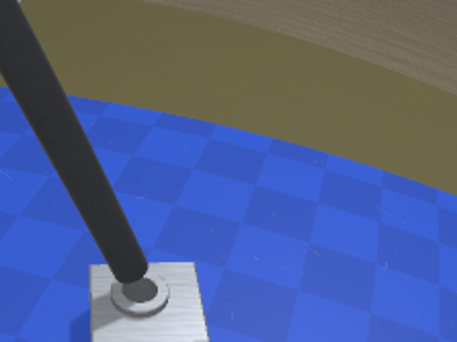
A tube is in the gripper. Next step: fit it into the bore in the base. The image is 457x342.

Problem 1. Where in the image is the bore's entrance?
(139, 289)

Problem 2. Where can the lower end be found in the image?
(131, 269)

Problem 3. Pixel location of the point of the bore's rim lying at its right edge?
(157, 290)

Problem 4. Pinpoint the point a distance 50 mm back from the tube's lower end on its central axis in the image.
(77, 165)

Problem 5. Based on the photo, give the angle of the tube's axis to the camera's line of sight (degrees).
46 degrees

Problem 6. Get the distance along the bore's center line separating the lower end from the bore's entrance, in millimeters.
10 mm

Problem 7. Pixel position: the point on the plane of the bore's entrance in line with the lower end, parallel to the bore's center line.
(130, 287)

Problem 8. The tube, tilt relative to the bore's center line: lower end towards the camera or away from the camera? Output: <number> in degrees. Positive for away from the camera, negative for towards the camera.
3

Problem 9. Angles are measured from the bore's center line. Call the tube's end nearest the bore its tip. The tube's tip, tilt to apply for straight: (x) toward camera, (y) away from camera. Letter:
x

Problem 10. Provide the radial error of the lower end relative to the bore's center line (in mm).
3 mm

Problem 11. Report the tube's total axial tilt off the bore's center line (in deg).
20 degrees
